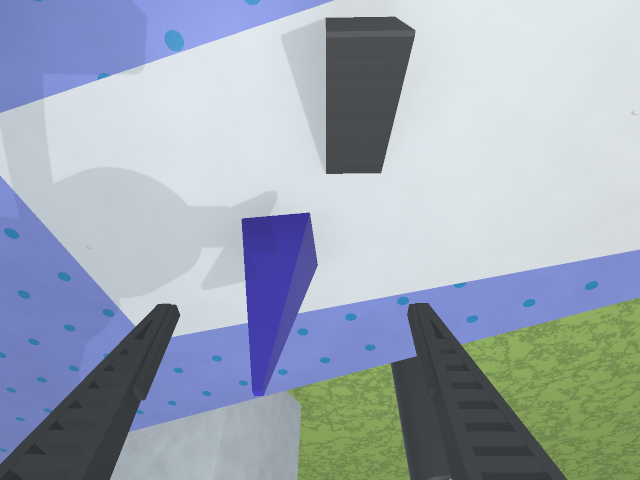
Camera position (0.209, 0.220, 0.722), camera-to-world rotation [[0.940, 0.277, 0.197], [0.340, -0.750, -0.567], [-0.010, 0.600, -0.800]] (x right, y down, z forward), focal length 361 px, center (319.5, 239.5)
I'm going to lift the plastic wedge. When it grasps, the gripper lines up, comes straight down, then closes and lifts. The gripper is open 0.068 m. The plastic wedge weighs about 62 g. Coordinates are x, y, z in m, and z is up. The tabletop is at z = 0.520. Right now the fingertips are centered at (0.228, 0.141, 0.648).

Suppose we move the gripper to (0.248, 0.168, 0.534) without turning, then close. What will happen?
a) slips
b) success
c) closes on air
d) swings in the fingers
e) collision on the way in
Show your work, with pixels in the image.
Open fingertips: (294, 119) and (425, 118)
Their height above the table: 0.014 m
Way in: clear.
The fingers overlap it by 0.012 m from their tips.
Width at the pads: 0.032 m
Once gripped, the pads press on it head-on.
Weight: about 62 g
Center of mass: (360, 88), 0.016 m horizontally from the middle of where it's gripped
The pads can hold that.
Answer: b
